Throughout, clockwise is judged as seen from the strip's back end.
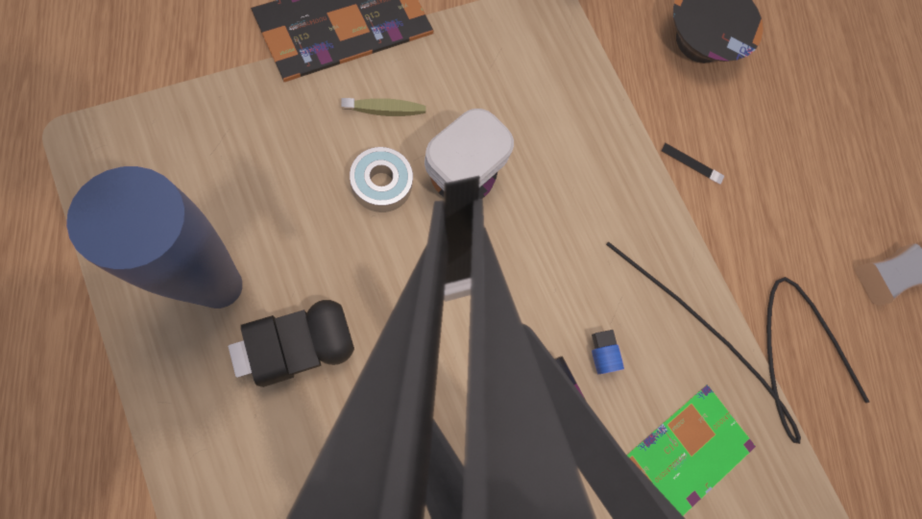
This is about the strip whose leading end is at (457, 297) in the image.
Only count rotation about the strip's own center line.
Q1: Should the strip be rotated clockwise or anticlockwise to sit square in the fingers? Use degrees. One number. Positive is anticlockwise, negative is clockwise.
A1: -18

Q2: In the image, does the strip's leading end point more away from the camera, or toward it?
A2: Away

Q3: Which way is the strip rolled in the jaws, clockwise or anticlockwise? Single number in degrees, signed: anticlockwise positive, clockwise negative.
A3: 18
